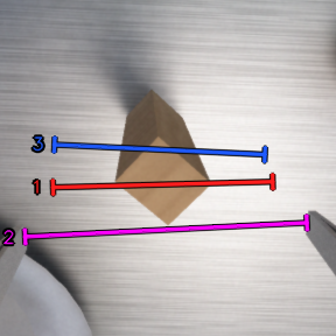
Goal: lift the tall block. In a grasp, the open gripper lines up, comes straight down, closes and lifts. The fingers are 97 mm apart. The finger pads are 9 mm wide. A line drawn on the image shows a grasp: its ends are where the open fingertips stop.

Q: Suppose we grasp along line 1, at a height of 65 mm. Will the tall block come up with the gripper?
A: No.
